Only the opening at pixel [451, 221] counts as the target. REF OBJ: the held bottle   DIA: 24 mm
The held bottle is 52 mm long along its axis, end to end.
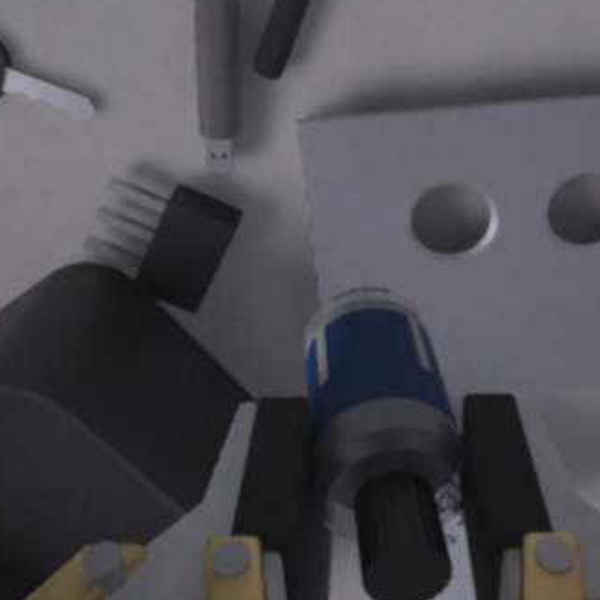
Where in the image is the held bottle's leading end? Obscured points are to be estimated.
(364, 332)
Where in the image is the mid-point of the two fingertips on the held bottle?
(386, 445)
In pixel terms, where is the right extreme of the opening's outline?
(491, 216)
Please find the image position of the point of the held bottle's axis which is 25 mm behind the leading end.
(381, 425)
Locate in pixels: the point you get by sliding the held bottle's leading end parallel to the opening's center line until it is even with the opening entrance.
(365, 175)
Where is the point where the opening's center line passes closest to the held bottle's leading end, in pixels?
(494, 395)
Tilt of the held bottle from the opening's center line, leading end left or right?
Left
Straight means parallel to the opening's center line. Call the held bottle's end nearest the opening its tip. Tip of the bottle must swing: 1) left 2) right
2
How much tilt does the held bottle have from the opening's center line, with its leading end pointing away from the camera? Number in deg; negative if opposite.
-1
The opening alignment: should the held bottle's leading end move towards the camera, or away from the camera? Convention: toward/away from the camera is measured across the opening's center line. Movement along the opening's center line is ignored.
Away
